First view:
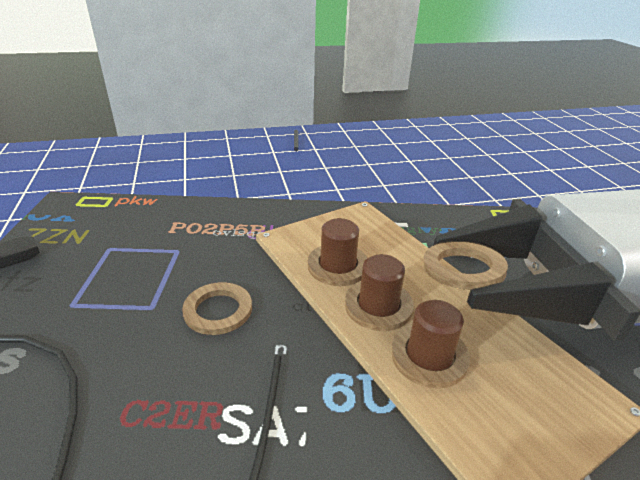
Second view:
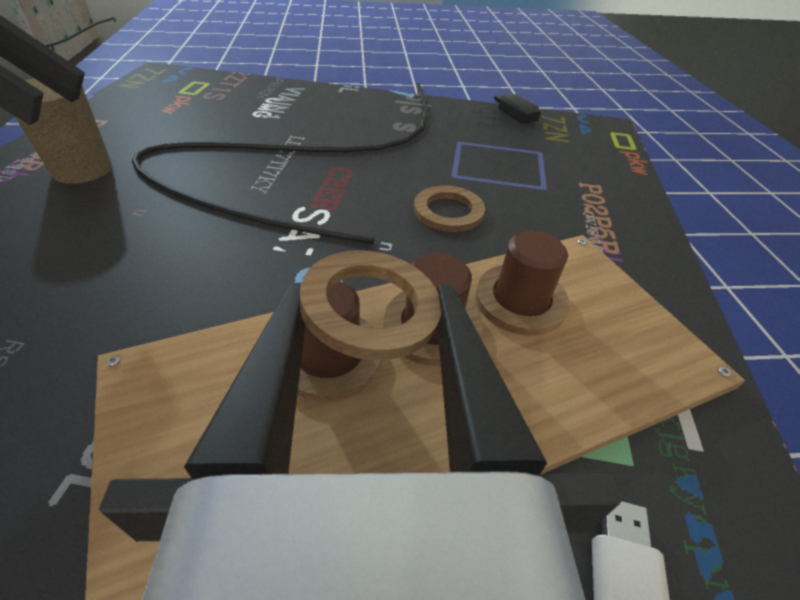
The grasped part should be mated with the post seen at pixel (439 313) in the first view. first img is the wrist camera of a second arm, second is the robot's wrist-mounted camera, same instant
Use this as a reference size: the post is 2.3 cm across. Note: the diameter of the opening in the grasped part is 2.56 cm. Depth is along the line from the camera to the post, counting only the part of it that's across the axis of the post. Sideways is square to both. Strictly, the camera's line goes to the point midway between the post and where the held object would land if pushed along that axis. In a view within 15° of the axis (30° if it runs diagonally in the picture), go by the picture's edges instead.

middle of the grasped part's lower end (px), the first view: (463, 268)
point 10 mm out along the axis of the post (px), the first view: (443, 297)
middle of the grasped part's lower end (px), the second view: (370, 306)
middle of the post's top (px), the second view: (324, 299)
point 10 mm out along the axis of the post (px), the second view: (322, 276)
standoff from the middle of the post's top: 14 mm
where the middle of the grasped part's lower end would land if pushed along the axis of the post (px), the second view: (369, 337)
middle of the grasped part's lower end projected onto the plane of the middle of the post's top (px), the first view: (457, 289)
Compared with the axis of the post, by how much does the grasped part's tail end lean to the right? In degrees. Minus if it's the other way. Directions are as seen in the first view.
-6
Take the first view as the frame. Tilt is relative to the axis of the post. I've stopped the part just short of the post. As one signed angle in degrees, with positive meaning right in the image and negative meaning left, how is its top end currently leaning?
-6°
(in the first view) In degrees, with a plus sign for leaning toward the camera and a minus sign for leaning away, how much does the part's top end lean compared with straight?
-6°
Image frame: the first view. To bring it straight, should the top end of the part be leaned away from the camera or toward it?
Lean it 6 degrees toward the camera.
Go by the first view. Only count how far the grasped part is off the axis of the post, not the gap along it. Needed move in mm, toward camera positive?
21 mm
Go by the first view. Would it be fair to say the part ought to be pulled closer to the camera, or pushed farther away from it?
pulled
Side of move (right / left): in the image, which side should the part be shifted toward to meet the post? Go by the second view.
Left
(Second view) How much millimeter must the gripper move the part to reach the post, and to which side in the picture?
14 mm to the left
